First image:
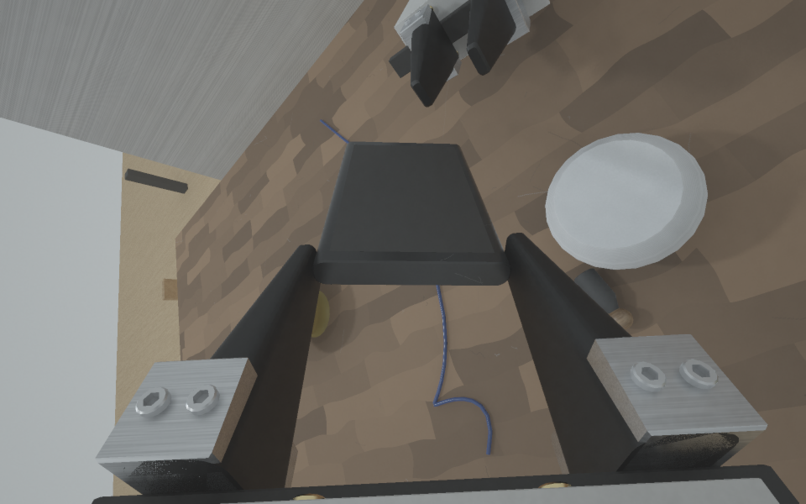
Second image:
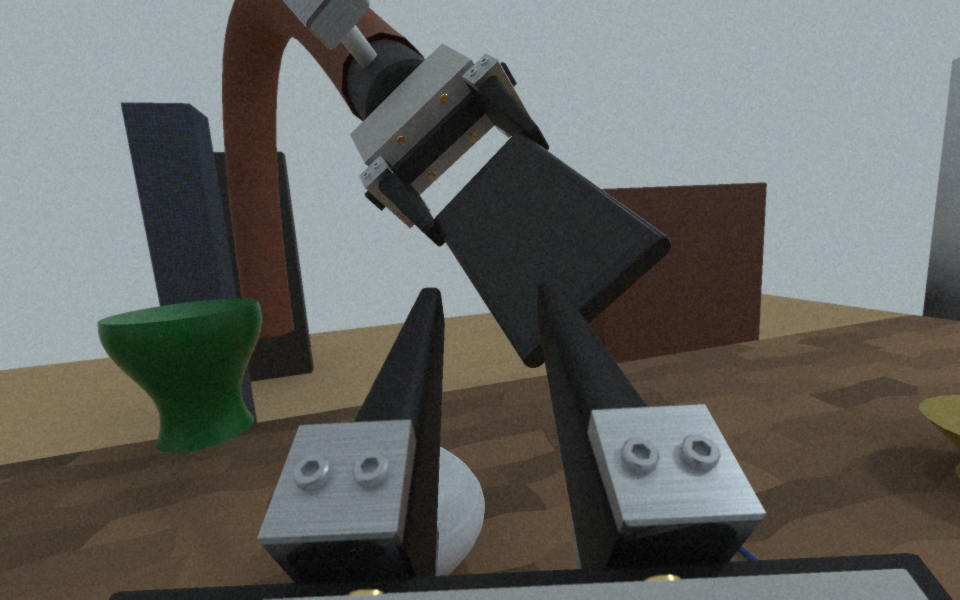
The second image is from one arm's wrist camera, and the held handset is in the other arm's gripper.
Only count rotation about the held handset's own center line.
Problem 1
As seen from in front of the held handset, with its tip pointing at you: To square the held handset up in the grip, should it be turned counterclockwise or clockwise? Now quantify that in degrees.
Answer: 5° clockwise
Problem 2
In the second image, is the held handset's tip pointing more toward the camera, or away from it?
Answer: toward
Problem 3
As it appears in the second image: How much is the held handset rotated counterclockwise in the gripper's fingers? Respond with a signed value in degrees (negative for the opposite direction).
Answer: 5
